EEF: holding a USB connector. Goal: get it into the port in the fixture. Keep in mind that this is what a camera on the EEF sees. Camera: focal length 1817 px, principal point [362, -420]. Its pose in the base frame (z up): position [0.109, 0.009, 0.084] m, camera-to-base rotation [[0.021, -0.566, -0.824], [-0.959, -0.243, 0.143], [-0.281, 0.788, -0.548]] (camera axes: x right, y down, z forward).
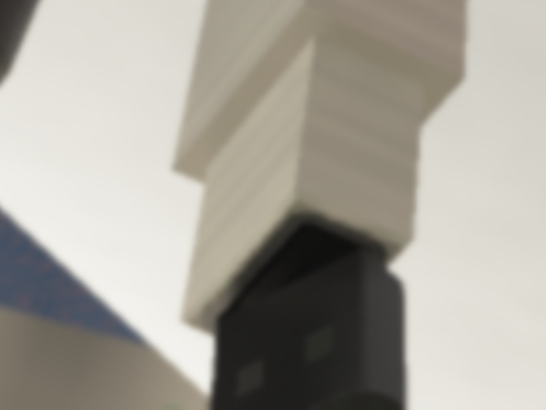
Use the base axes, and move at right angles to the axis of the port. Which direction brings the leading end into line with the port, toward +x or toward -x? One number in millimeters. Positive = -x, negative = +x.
-0.2
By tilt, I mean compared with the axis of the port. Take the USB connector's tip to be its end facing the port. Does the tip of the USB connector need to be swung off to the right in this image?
Yes.
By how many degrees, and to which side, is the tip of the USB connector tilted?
4° to the left
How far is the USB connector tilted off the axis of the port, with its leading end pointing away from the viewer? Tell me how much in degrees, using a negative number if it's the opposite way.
3
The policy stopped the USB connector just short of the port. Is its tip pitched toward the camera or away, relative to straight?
Its tip is pitched away from the camera.
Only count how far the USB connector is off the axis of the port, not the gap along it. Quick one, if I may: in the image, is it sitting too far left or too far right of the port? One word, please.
right
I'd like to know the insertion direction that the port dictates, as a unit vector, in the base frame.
[-0.39, 0.17, -0.91]
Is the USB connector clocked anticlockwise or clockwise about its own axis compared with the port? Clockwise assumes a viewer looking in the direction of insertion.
Clockwise
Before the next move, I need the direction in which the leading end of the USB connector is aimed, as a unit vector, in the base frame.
[-0.43, 0.25, -0.87]
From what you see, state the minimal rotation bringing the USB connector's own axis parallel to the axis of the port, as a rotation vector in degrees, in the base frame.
[-4, -3, 1]
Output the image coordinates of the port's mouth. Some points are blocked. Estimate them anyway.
[292, 287]
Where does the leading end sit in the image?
[309, 300]
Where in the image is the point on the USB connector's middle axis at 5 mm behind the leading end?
[307, 370]
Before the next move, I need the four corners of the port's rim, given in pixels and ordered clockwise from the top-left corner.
[304, 217], [377, 250], [281, 352], [211, 323]
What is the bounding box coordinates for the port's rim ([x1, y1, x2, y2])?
[211, 217, 377, 352]
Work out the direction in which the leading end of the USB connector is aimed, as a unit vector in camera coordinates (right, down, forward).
[0.00, -0.50, 0.86]
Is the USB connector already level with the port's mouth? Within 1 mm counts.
Yes
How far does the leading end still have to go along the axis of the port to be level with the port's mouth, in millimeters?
0.7 mm
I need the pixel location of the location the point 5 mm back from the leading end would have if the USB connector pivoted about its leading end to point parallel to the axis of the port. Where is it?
[301, 372]
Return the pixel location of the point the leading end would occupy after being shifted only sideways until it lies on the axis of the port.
[291, 296]
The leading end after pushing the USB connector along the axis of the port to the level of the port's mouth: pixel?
[310, 291]
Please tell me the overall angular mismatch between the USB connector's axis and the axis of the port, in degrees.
5°
